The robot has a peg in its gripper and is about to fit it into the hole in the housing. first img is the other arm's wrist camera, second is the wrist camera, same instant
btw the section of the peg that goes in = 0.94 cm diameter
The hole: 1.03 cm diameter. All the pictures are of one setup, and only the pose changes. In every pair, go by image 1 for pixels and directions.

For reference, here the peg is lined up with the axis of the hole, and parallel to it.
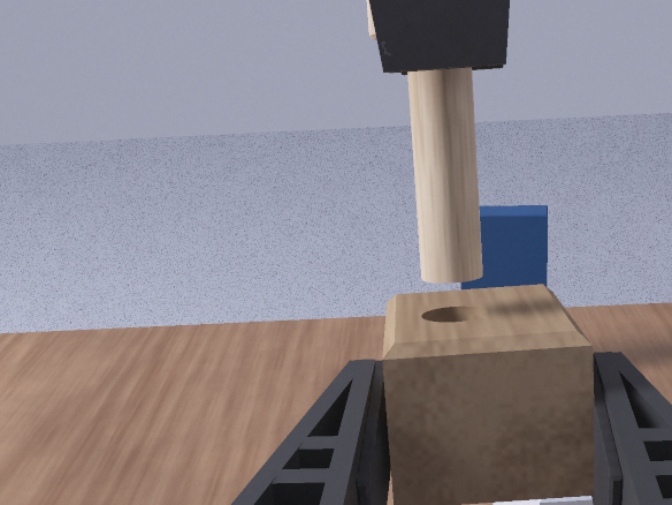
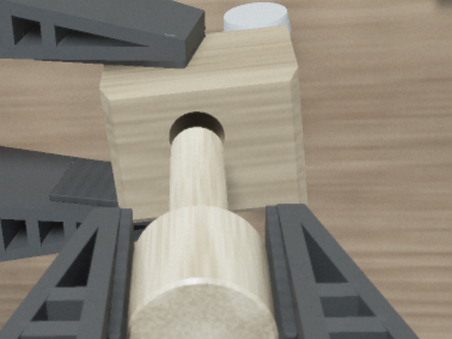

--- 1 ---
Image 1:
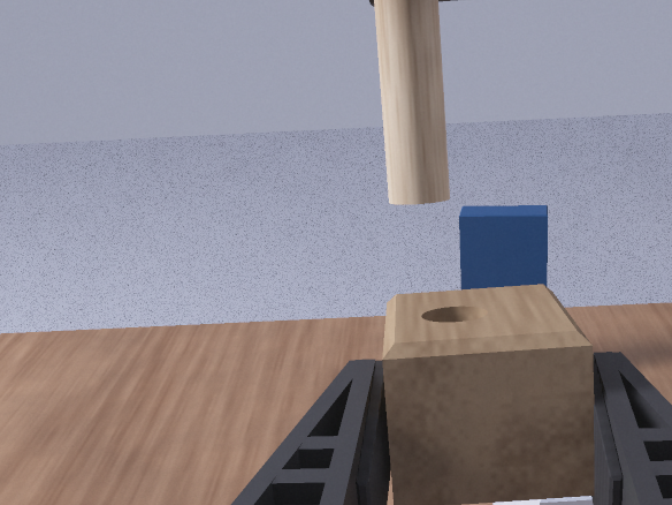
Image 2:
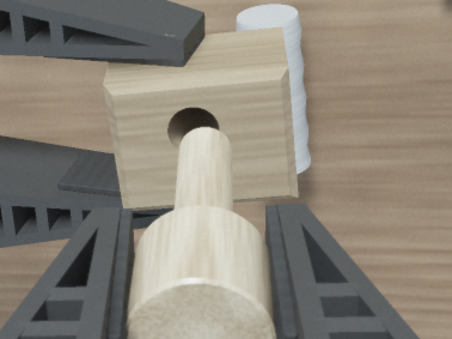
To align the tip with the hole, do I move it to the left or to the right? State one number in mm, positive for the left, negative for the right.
-4.2

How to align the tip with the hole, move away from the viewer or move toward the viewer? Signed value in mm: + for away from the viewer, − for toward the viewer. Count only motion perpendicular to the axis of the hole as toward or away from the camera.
-2.9

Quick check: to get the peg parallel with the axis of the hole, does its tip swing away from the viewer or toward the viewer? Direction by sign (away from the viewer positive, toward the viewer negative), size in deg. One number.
0

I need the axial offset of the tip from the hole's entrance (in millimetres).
17.5 mm

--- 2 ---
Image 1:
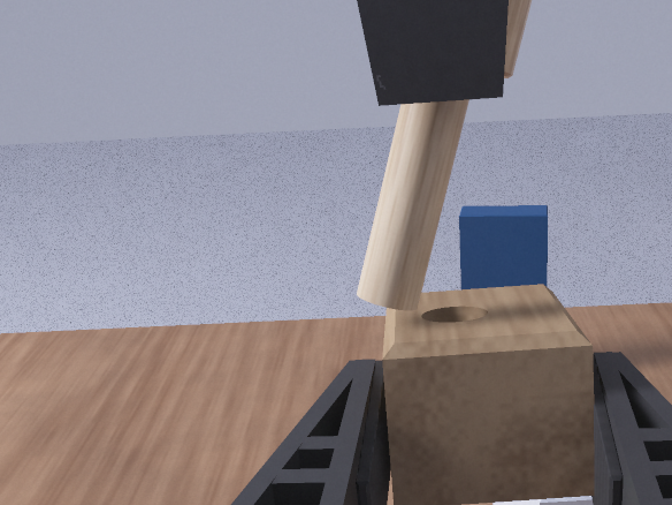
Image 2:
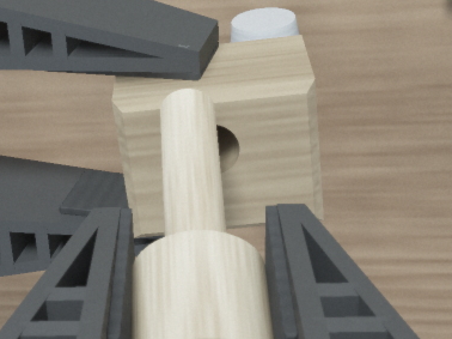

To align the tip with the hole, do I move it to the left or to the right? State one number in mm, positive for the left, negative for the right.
-10.1

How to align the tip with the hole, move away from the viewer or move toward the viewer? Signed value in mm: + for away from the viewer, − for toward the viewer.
3.2

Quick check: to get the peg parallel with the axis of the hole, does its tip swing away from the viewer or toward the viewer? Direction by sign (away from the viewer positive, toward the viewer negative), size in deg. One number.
0

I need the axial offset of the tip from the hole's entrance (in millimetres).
3.5 mm

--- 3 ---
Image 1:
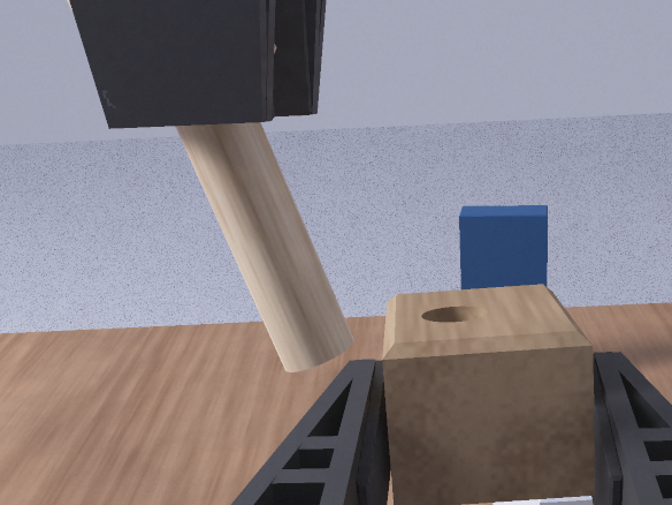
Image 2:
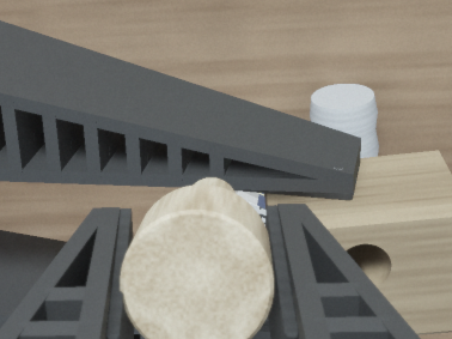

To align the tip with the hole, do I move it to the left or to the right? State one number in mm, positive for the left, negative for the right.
-19.1

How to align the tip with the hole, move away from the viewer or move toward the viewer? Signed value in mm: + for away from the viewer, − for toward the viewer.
26.6

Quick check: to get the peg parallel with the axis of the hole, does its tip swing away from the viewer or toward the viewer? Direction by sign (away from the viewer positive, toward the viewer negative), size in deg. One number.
-1

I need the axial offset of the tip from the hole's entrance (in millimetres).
2.4 mm

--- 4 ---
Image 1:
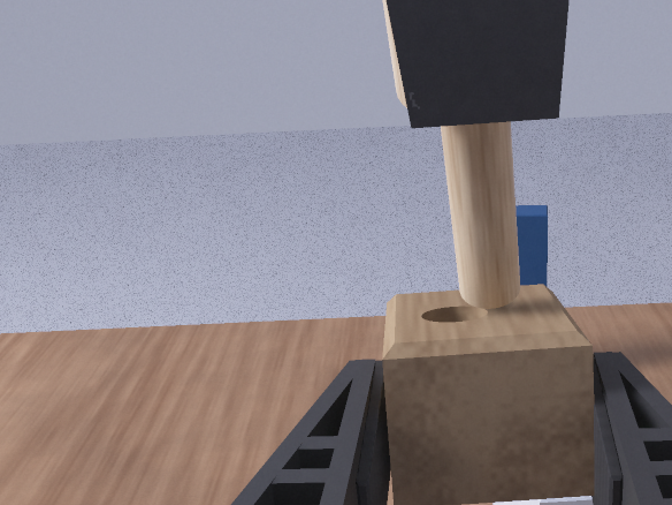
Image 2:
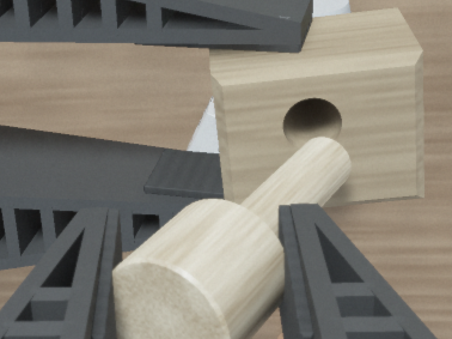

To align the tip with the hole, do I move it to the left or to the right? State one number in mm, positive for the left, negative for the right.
5.7

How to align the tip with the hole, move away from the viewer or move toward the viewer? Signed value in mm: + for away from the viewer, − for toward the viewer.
-1.9

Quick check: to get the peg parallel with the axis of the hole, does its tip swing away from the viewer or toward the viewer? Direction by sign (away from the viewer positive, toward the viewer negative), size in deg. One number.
-30

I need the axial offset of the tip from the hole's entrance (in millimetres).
3.4 mm
